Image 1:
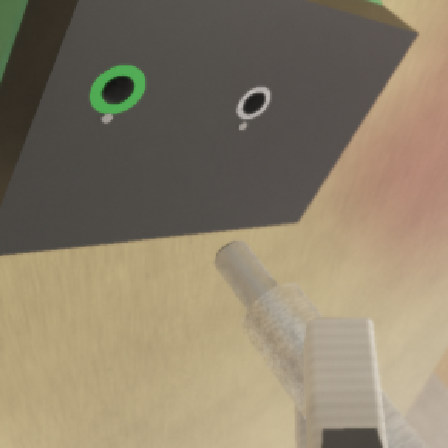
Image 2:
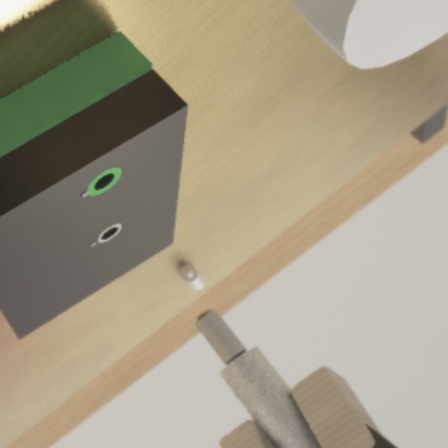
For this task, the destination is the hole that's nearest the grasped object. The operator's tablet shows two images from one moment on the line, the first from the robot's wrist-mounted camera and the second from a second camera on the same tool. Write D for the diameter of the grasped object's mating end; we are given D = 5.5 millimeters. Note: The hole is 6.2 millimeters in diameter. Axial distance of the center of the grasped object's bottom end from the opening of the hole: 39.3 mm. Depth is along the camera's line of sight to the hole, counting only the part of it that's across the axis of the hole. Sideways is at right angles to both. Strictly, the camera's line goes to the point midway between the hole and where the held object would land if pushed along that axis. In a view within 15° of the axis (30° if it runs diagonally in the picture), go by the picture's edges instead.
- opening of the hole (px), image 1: (118, 89)
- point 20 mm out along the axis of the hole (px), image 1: (173, 161)
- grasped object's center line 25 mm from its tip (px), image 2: (288, 425)
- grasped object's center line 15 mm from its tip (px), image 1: (287, 329)

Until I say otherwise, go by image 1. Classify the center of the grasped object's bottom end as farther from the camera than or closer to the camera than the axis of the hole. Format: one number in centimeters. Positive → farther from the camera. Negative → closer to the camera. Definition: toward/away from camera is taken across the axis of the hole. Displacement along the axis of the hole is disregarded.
-0.05
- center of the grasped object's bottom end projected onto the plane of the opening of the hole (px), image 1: (108, 93)
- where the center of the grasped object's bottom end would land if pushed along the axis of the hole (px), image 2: (100, 180)
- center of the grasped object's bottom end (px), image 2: (203, 314)
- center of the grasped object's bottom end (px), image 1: (227, 251)
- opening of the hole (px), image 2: (104, 181)
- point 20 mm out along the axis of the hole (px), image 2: (152, 244)

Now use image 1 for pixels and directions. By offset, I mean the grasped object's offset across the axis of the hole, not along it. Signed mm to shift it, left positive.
-1.7 mm
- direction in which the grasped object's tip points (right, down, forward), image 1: [-0.60, -0.63, 0.49]

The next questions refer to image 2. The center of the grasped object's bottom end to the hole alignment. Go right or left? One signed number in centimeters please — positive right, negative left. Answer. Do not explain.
0.06

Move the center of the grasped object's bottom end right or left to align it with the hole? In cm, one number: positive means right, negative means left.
0.06
